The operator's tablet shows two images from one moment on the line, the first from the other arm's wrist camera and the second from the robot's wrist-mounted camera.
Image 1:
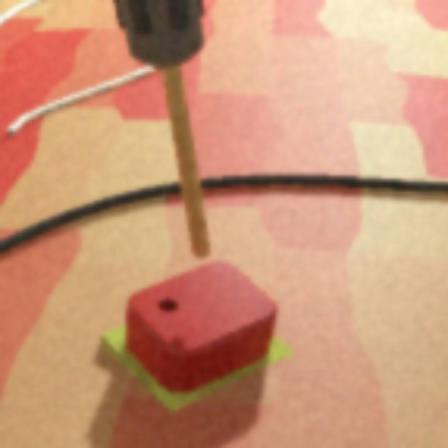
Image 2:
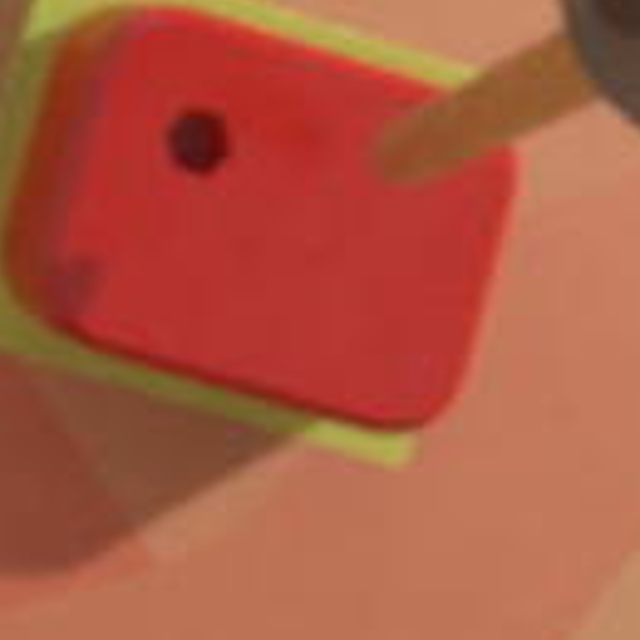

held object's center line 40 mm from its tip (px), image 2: [580, 64]

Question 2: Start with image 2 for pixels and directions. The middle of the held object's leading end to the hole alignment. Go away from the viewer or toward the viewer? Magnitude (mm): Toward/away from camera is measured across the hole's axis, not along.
toward, 13.1 mm

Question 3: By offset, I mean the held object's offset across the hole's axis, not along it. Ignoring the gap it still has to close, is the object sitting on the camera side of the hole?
No
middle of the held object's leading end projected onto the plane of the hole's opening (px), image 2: [352, 148]
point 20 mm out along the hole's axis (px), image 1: [173, 248]
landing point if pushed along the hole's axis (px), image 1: [198, 283]
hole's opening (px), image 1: [168, 305]
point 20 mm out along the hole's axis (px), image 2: [275, 159]
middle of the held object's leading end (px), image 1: [201, 254]
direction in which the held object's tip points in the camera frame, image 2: [-0.10, 0.27, 0.96]
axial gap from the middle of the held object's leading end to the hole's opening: 10.4 mm
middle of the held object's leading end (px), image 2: [398, 156]

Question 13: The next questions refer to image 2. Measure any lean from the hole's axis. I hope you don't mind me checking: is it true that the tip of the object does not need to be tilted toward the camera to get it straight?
No

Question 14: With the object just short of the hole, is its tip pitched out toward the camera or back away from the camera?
Back away from the camera

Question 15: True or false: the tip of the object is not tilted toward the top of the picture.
True

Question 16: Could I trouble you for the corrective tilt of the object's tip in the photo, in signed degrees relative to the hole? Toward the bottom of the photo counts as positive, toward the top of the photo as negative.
-11°
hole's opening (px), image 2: [198, 142]

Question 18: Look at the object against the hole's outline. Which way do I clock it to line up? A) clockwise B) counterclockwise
A

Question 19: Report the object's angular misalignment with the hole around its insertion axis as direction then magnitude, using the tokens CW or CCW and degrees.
CCW 18

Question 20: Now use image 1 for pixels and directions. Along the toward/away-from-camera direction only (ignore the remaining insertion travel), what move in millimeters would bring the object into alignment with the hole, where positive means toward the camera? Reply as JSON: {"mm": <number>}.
{"mm": 10.7}

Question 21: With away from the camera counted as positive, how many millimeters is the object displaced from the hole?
10.7 mm

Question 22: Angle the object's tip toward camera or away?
away

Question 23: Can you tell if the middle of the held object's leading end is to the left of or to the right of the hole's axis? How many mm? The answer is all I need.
right, 7.7 mm
